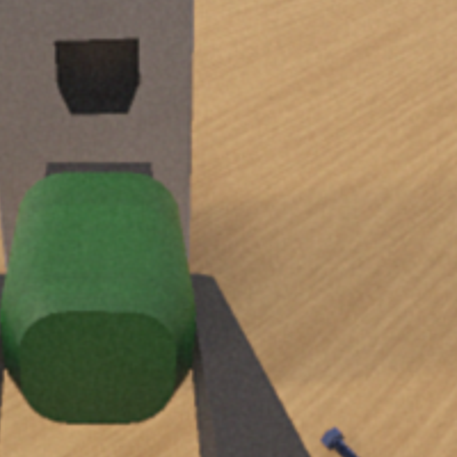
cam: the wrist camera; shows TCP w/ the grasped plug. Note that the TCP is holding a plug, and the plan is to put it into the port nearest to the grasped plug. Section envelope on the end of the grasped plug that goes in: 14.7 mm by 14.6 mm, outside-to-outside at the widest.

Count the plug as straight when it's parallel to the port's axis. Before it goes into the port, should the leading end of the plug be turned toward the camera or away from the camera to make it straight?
toward
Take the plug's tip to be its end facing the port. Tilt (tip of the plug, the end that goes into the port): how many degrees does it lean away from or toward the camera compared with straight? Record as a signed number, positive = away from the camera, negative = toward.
7°
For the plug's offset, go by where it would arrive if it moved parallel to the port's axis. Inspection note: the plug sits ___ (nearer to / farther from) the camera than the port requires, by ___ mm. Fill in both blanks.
Farther from, 2.1 mm
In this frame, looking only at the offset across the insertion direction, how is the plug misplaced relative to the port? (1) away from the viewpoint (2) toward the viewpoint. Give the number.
1
